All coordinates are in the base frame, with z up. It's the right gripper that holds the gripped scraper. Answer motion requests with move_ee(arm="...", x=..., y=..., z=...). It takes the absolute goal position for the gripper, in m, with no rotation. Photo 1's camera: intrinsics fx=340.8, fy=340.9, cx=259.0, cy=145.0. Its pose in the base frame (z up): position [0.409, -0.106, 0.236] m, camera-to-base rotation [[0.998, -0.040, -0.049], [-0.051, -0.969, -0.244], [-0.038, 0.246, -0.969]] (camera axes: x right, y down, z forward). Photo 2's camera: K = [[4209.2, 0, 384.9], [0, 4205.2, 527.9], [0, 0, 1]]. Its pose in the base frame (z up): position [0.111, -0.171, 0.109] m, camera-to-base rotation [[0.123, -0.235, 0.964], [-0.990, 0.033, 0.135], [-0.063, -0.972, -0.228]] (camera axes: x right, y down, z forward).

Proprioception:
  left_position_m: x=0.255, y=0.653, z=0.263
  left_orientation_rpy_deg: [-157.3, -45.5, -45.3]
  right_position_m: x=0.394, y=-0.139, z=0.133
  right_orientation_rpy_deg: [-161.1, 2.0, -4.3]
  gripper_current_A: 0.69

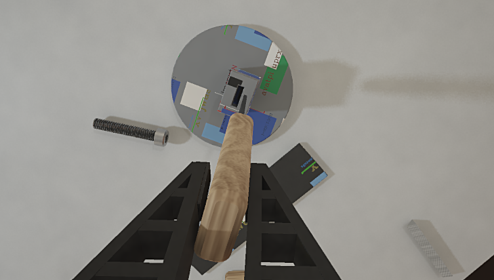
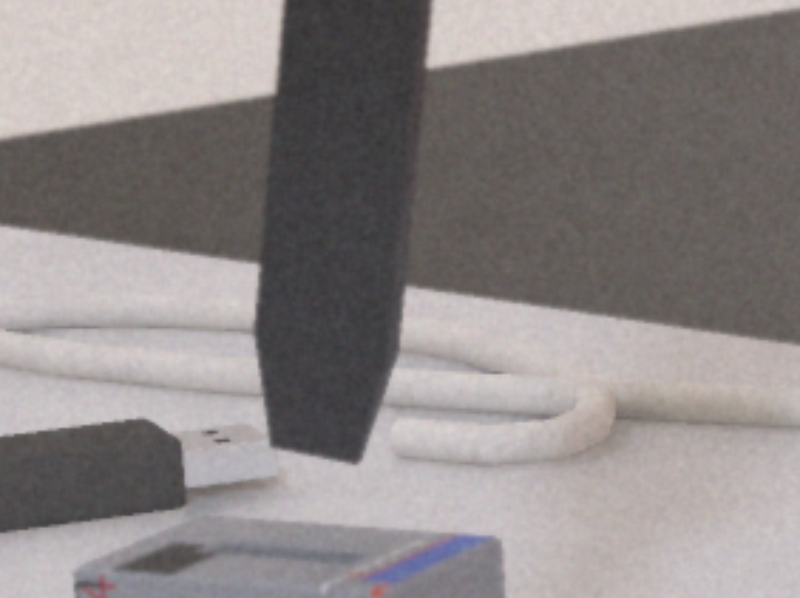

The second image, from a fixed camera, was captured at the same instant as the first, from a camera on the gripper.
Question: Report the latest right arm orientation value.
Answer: [-161.1, 2.0, -4.3]

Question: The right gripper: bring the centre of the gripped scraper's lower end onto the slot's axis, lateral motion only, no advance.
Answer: move_ee(arm="right", x=0.390, y=-0.137, z=0.133)

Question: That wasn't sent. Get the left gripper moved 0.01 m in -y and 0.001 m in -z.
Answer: move_ee(arm="left", x=0.255, y=0.643, z=0.262)
